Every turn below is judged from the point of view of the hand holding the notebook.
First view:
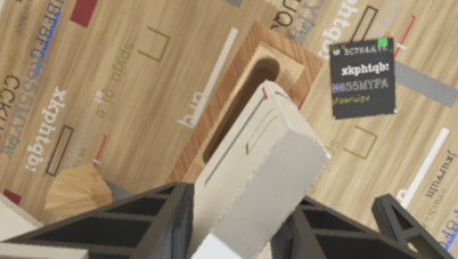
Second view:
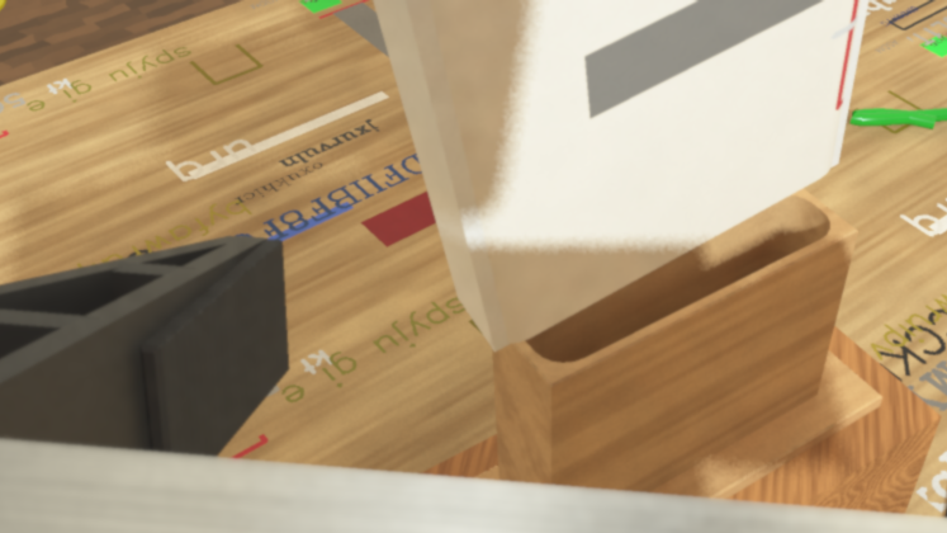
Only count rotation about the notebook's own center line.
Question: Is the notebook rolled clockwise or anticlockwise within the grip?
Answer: Clockwise

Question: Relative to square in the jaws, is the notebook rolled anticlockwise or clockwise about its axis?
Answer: Clockwise
